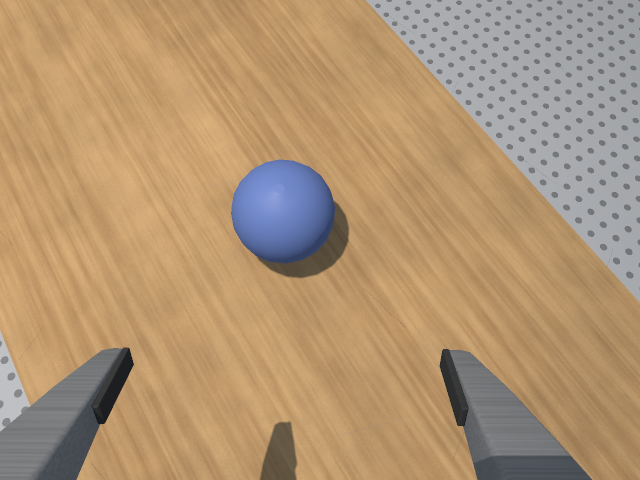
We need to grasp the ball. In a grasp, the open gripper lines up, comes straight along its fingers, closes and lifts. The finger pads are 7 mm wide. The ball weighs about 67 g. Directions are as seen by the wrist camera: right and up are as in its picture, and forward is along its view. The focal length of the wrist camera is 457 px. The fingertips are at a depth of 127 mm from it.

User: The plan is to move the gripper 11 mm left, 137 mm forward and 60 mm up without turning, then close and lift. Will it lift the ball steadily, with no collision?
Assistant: Yes.
